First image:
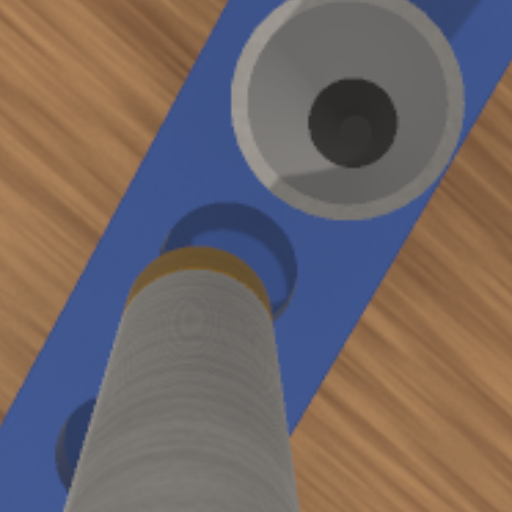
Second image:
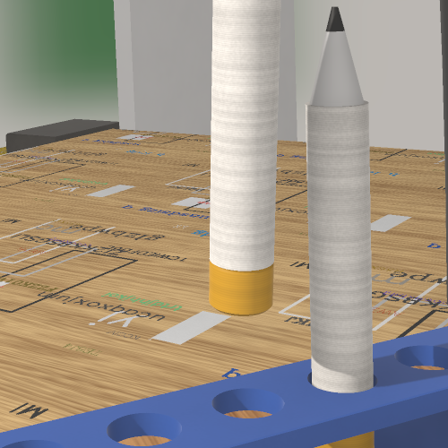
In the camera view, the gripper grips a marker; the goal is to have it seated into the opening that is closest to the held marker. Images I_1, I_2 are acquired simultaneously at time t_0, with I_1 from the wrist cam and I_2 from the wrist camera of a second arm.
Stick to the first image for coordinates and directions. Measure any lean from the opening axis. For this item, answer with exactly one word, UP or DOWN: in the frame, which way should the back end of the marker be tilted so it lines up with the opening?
UP

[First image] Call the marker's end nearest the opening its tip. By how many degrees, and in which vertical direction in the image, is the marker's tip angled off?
3° up

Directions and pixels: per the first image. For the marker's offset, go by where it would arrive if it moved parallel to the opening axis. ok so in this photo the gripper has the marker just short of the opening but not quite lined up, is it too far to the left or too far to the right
too far to the left

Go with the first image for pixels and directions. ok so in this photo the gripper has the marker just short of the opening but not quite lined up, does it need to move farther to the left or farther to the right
farther to the right

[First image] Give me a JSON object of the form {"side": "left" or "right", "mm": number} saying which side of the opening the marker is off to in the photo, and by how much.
{"side": "left", "mm": 1}

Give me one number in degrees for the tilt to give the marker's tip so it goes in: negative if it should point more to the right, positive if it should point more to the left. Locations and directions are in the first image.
-5°

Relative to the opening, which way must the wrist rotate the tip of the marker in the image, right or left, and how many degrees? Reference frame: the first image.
Right, 5 degrees
